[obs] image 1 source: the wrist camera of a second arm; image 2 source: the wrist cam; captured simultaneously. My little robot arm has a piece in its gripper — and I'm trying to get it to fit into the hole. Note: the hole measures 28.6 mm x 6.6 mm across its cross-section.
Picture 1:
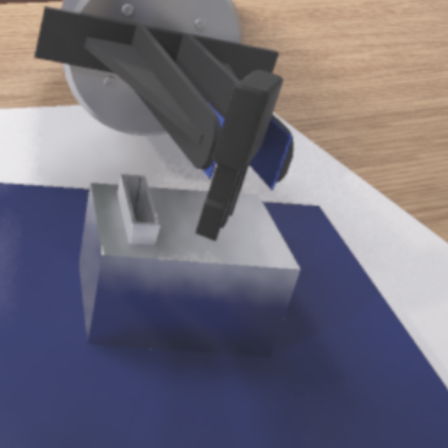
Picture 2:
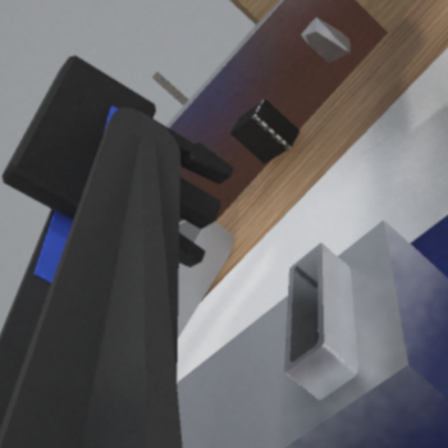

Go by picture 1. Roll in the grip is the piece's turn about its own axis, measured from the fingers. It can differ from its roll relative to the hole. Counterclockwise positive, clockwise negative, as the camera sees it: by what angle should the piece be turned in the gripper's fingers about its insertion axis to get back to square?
29°
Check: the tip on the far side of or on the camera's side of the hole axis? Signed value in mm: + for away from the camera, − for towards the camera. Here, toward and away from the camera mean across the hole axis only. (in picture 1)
-26
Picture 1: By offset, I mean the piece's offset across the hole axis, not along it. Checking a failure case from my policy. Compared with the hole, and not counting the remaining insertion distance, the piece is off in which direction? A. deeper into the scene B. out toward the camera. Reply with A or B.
B
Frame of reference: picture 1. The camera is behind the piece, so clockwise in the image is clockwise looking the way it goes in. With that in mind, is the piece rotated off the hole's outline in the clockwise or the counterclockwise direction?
It's rotated off in the clockwise direction.
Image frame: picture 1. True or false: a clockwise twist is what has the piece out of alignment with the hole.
True
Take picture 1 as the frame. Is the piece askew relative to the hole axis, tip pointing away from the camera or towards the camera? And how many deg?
Towards, 10°
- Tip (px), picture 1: (214, 222)
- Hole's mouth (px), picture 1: (139, 198)
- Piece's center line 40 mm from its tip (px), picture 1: (256, 95)
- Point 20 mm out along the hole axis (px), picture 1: (148, 148)
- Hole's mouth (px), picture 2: (304, 301)
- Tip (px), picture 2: (212, 216)
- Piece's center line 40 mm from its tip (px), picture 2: (55, 125)
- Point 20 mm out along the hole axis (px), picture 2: (224, 232)
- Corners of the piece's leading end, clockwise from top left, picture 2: (221, 175), (234, 166), (202, 261), (189, 268)
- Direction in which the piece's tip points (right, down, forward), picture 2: [0.82, 0.50, 0.28]
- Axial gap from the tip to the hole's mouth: 14 mm
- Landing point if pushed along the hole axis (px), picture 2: (257, 254)
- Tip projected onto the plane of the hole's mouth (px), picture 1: (205, 260)
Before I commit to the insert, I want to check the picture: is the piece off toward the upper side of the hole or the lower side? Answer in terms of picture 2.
It's off toward the upper side in the picture.
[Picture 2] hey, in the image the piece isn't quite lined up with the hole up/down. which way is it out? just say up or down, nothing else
up
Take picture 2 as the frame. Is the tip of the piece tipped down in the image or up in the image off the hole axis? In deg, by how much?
Up, 10°
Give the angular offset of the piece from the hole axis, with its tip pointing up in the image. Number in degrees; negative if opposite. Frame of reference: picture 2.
10
